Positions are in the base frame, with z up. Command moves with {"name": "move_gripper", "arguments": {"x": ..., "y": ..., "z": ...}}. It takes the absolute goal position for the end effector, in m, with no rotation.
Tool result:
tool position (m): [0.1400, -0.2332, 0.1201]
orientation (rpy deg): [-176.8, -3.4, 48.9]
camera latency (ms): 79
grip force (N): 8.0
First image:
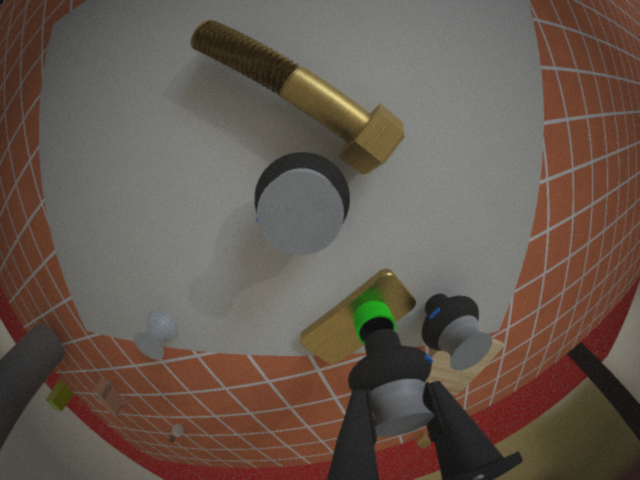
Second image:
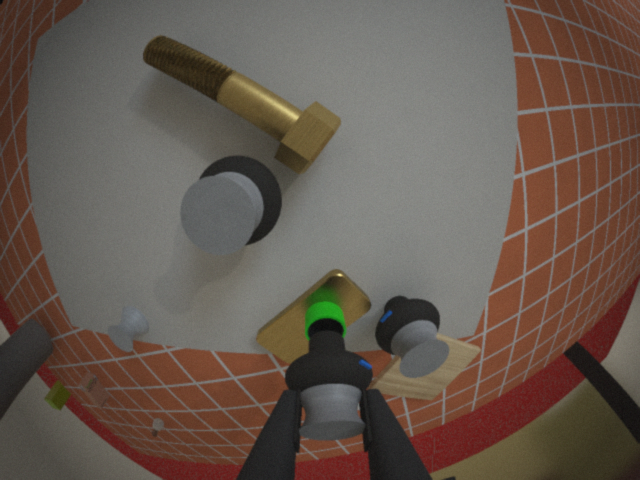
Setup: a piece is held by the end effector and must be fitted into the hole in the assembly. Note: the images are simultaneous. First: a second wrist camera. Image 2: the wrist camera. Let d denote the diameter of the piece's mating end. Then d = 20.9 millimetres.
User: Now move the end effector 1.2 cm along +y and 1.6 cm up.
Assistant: {"name": "move_gripper", "arguments": {"x": 0.1400, "y": -0.2212, "z": 0.1361}}

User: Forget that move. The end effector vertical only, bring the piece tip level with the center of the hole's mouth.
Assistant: {"name": "move_gripper", "arguments": {"x": 0.1400, "y": -0.2332, "z": 0.1087}}
